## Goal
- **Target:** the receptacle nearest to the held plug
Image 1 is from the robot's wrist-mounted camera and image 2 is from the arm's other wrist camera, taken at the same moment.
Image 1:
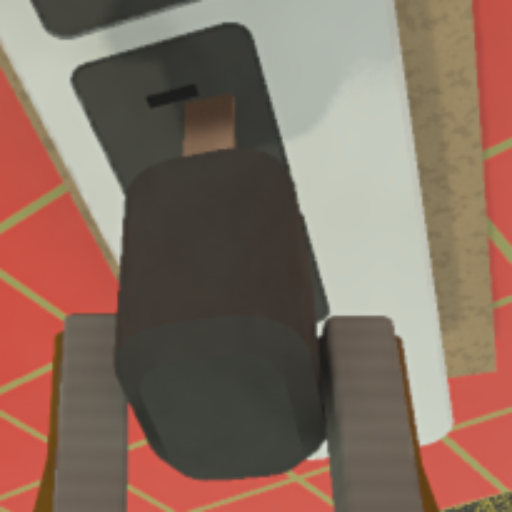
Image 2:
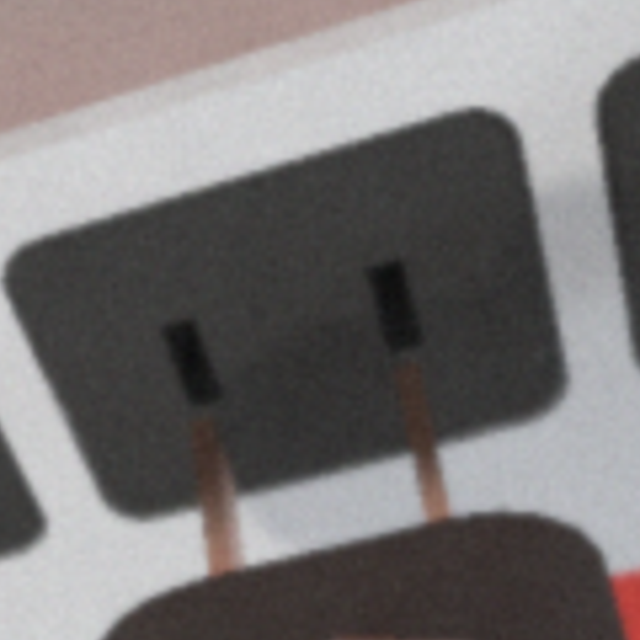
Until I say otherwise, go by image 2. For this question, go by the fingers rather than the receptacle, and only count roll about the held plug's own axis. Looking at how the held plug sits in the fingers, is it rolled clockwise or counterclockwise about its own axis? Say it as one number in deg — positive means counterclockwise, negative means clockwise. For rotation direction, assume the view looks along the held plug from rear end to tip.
16
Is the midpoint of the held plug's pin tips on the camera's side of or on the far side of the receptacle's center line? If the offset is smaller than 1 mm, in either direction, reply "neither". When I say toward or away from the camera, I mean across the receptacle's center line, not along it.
far side
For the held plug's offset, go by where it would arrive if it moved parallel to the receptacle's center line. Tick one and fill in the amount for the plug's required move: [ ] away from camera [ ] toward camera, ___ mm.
Toward camera, 4.7 mm
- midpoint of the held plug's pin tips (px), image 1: [218, 137]
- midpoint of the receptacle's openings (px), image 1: [185, 130]
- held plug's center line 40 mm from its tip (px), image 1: [222, 367]
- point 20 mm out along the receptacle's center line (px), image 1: [186, 235]
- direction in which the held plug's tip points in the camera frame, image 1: [0.08, -0.80, 0.59]
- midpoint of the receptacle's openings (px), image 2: [292, 336]
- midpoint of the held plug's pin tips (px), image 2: [310, 424]
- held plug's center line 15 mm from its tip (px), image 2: [342, 603]
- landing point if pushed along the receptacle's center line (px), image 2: [307, 391]
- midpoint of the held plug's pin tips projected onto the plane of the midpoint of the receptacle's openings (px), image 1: [218, 123]
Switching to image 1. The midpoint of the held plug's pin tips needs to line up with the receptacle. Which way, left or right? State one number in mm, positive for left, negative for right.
4.6
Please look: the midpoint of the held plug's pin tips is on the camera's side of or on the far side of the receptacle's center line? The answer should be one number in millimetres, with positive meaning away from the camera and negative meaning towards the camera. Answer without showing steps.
-1.0
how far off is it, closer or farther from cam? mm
closer, 1.0 mm
